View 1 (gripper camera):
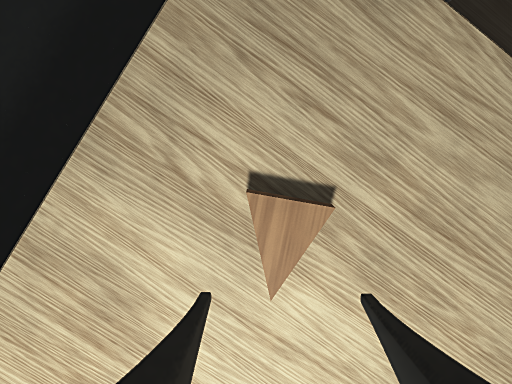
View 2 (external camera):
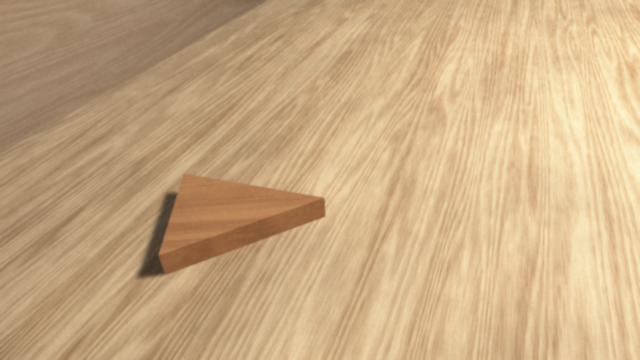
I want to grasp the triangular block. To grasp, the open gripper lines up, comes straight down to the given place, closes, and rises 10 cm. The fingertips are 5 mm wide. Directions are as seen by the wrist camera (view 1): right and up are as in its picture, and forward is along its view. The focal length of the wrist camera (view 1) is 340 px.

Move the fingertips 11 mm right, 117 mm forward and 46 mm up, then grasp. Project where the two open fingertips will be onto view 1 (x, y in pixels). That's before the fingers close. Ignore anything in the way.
(246, 186) and (326, 186)

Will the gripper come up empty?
Yes.
